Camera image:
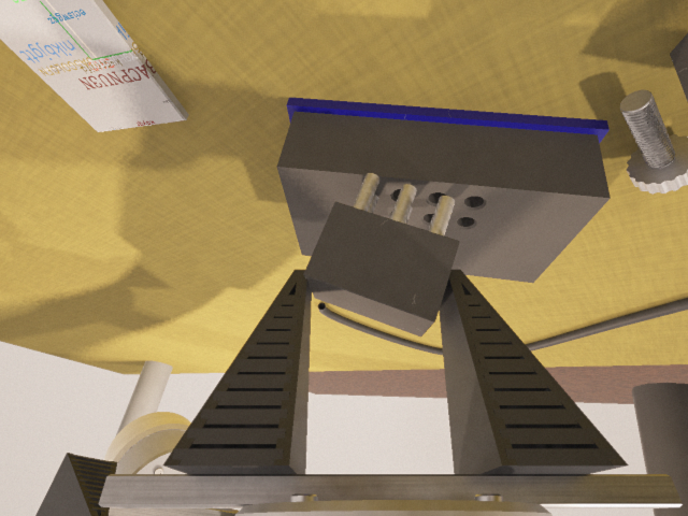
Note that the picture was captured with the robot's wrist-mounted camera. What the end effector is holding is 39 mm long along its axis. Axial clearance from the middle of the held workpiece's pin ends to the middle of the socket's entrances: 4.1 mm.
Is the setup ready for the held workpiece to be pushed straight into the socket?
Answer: No. Swing the held workpiece's tail end 13 deg right and 7 deg to the near side, pivoting on its leading end. Move the held workpiece 9 mm right and 11 mm to the far side. Then guide it straight in.

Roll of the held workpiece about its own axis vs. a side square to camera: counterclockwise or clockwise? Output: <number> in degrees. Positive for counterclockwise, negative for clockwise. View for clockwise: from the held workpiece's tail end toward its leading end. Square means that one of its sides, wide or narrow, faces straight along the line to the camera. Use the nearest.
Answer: +4

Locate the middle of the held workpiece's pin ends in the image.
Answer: (407, 198)

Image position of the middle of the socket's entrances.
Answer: (434, 210)

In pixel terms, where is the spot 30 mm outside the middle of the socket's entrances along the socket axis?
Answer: (430, 287)

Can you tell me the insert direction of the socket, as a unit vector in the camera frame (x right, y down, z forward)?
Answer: [0.16, -0.87, 0.47]

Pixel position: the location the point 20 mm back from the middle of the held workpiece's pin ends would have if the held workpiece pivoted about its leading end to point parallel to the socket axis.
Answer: (402, 251)

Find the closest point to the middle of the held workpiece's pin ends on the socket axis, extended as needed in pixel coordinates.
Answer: (434, 219)

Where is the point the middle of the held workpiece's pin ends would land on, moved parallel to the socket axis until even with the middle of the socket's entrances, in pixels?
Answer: (408, 188)
